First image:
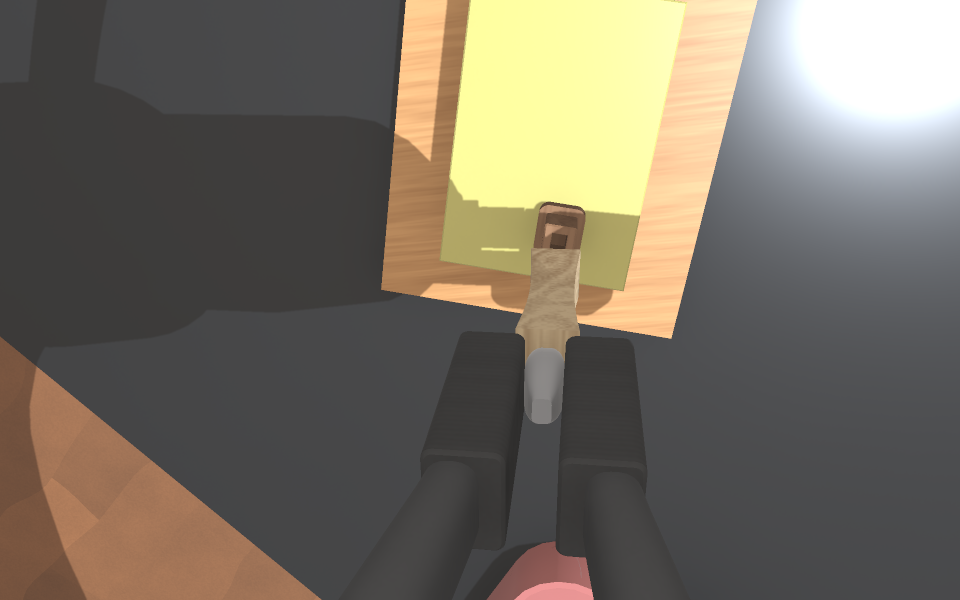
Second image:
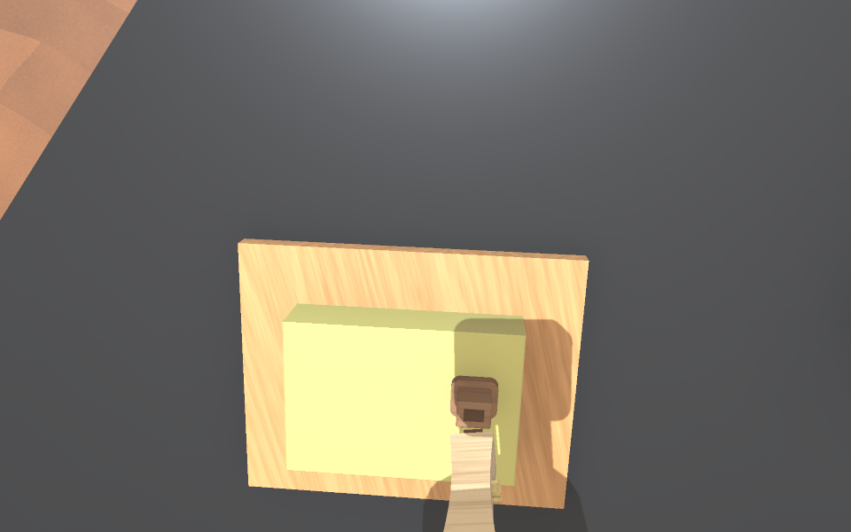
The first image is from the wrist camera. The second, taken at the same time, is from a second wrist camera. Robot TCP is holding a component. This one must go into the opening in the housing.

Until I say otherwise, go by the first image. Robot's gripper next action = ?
Turn the component 8° clockwise, as seen from its tail end. Then slide it straight in.
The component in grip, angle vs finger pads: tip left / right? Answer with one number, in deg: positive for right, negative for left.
0
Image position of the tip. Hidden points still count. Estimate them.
x=556, y=259
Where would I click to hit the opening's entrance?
x=558, y=245
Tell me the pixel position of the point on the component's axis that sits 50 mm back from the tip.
x=547, y=353
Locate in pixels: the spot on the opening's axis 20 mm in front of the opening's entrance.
x=555, y=273
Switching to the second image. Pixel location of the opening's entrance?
x=473, y=415
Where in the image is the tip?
x=473, y=434
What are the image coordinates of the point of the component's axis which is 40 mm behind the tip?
x=471, y=528
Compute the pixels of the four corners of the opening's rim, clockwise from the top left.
x=464, y=409, x=484, y=410, x=483, y=422, x=463, y=421
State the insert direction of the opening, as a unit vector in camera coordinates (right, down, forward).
[0.07, -0.27, 0.96]
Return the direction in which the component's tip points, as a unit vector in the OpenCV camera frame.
[0.07, -0.27, 0.96]
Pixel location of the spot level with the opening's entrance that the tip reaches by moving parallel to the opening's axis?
x=474, y=416
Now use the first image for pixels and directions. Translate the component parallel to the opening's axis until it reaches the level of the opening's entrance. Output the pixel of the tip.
x=557, y=245
